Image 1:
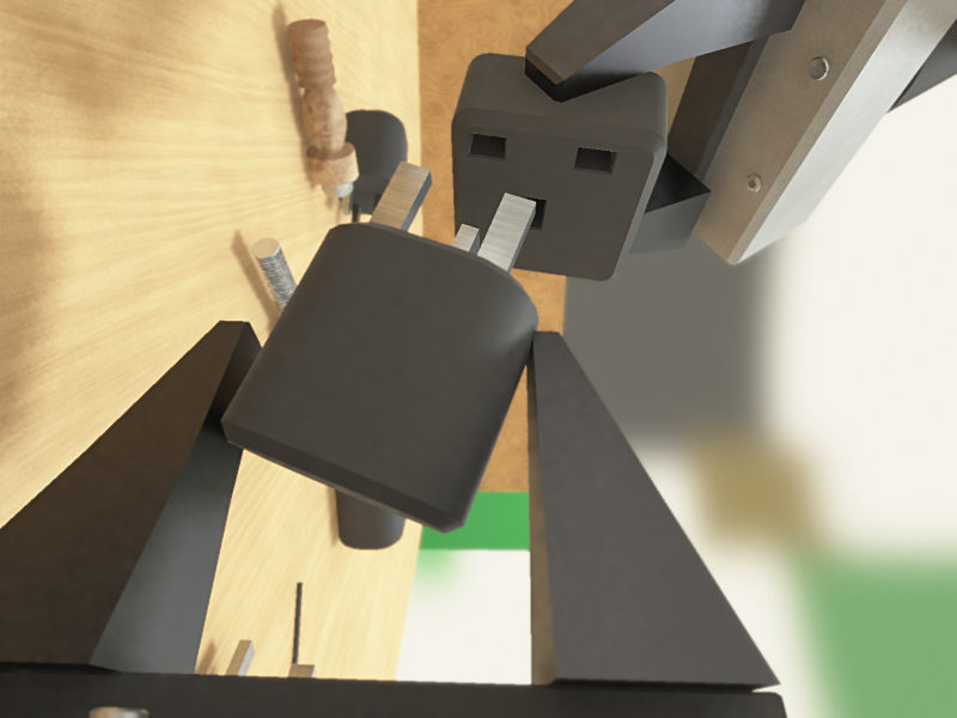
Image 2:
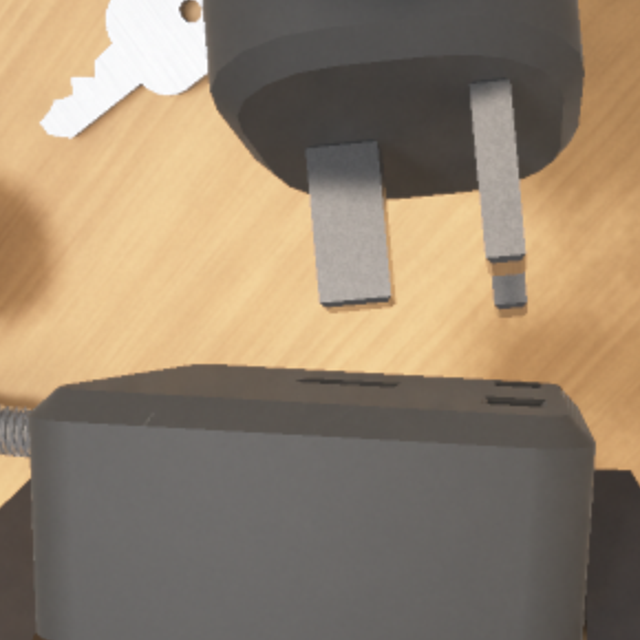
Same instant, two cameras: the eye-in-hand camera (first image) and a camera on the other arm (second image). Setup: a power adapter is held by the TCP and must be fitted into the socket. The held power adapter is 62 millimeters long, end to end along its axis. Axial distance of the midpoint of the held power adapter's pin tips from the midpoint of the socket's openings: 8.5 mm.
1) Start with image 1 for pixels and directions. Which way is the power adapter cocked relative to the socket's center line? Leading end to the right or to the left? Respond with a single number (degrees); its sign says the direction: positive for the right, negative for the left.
10.6
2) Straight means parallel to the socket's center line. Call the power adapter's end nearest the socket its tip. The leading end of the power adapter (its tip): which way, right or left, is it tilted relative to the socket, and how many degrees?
Right, 10.6°
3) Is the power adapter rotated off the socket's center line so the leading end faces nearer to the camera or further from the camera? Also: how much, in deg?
9.9° nearer
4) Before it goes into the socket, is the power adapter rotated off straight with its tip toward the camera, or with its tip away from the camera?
It's rotated with its tip toward the camera.
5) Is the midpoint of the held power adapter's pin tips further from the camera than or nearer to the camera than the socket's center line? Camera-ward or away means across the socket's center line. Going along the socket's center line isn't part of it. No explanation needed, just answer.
further
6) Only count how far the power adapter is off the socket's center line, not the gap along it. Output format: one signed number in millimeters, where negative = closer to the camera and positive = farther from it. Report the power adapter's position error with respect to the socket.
3
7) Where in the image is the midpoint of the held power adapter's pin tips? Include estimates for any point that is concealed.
(470, 214)
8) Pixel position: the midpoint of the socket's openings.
(535, 189)
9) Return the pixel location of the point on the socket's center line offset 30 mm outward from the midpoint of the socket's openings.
(516, 300)
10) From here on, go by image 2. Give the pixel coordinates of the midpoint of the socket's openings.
(422, 386)
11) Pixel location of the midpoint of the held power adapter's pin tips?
(425, 301)
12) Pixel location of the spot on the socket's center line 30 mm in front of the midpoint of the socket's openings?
(434, 72)
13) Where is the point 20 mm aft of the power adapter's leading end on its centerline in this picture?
(409, 124)
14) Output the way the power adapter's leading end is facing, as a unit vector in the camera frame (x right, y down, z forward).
[0.09, 1.00, -0.01]
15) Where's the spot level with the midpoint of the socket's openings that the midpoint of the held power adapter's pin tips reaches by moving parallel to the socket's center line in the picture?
(422, 377)
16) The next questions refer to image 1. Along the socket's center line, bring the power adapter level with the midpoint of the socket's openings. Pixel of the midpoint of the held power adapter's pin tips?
(477, 186)
